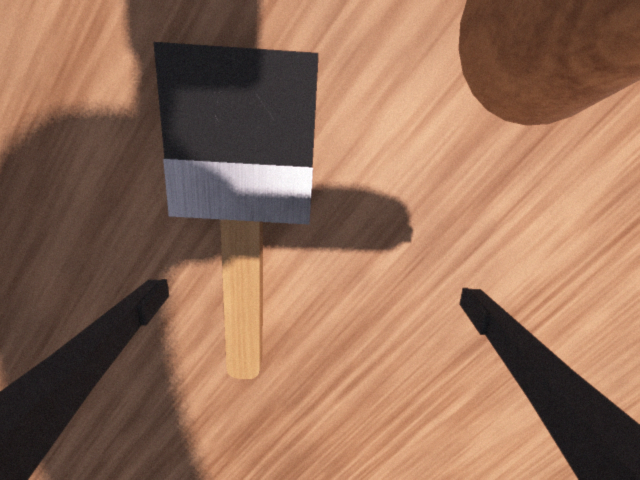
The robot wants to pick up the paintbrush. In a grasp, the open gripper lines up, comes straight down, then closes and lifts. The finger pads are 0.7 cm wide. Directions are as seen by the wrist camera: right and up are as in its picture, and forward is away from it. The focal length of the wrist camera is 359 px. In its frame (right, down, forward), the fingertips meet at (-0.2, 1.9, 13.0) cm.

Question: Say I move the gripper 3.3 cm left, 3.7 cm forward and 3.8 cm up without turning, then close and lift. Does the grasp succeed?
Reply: Yes
